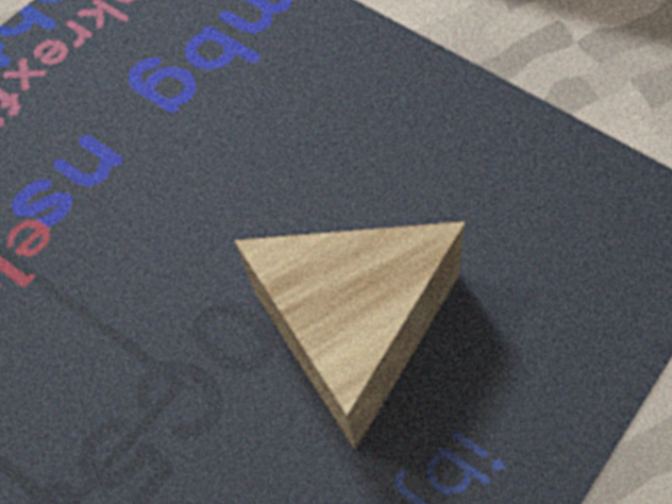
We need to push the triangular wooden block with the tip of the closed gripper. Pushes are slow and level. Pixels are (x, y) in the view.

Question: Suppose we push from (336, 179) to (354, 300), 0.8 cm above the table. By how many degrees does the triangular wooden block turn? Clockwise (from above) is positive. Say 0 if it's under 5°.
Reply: 0
